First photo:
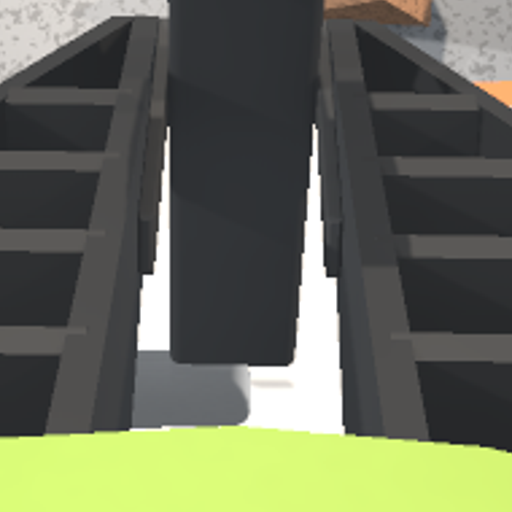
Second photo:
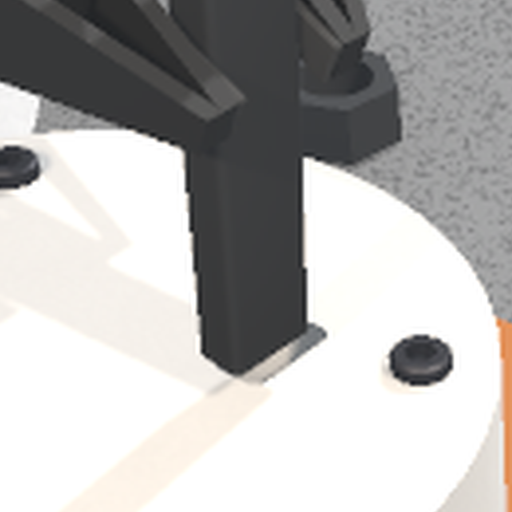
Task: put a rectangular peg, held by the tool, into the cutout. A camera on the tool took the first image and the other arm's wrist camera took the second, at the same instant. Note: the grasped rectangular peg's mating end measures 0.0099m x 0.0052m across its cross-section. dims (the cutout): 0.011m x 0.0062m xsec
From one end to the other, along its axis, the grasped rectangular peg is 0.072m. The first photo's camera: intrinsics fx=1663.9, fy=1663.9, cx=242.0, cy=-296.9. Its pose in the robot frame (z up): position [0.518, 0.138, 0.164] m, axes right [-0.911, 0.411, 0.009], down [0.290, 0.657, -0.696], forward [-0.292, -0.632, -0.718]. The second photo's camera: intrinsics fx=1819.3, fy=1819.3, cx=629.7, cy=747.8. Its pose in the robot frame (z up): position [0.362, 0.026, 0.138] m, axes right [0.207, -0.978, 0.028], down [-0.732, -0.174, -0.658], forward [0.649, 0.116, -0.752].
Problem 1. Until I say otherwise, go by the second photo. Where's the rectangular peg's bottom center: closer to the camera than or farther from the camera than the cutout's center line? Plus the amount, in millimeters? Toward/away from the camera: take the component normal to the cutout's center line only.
closer, 4.5 mm

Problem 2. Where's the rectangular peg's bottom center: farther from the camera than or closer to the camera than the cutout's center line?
closer

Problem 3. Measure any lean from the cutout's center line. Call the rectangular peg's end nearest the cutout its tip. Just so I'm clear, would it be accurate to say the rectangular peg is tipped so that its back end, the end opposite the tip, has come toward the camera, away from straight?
Yes

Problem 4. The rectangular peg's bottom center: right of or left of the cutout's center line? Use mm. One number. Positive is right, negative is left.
-1.5

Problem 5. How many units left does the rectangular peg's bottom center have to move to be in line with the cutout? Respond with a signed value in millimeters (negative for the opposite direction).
-1.5

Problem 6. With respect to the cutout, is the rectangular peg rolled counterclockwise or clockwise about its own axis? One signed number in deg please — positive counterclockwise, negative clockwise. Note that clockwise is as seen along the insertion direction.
-2

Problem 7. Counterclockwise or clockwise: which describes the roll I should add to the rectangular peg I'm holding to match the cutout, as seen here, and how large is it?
Counterclockwise, 2°.
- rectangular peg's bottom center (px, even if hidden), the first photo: (232, 338)
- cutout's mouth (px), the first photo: (182, 388)
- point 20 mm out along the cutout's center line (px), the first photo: (177, 276)
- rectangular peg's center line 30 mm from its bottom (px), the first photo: (241, 104)
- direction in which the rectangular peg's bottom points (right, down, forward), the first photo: [-0.02, 0.78, 0.63]
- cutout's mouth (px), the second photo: (272, 348)
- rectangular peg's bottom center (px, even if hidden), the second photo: (255, 344)
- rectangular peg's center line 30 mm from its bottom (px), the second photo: (237, 60)
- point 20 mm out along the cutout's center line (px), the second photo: (245, 164)
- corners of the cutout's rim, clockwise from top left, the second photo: (209, 364), (285, 310), (333, 333), (257, 388)
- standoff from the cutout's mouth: 3.9 mm
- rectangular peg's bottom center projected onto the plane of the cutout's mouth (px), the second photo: (261, 378)
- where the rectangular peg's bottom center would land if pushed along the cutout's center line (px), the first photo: (232, 358)
